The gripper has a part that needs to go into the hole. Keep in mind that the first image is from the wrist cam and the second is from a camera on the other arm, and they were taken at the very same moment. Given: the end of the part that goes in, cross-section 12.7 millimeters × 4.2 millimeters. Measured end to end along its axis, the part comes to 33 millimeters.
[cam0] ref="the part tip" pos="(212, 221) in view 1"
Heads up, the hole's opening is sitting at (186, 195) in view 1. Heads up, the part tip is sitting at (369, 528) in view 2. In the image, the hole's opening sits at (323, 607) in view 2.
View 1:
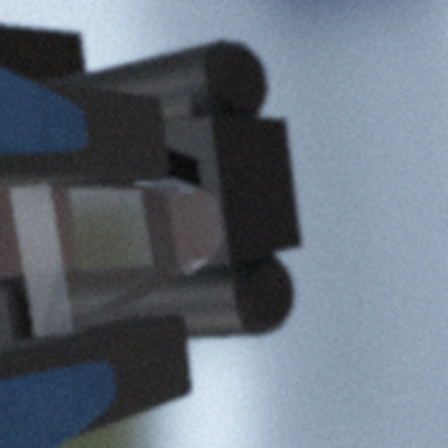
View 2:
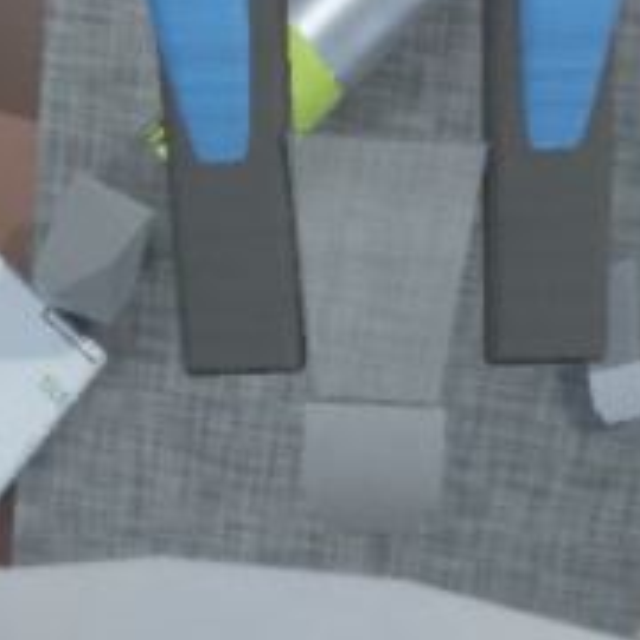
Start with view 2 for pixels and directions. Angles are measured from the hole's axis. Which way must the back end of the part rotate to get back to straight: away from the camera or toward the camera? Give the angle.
Away from the camera, 3.4°
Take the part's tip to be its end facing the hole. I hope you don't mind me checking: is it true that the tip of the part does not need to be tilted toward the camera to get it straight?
No
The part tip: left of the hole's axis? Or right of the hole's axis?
Right
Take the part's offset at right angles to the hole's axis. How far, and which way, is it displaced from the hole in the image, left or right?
4 mm right
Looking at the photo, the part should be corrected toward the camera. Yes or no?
Yes
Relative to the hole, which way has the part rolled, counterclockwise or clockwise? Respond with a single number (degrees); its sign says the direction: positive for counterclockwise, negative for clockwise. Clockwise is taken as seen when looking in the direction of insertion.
0.0
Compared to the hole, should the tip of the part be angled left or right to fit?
Right.
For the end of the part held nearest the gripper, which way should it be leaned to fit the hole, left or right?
left
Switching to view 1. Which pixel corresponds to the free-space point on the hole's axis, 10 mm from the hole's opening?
(146, 199)
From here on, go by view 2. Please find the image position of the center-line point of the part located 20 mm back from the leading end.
(380, 303)
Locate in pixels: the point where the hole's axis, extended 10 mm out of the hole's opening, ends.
(322, 496)
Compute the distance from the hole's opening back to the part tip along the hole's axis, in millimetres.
6
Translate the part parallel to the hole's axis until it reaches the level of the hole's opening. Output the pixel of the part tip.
(369, 589)
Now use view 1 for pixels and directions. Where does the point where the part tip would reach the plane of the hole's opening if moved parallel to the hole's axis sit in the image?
(234, 217)
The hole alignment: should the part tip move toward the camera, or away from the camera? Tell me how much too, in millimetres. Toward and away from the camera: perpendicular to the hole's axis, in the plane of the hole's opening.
8 mm away
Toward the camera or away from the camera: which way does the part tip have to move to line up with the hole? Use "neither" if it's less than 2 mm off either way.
Away
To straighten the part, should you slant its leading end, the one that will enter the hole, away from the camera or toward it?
away
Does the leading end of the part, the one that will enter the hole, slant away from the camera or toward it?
toward
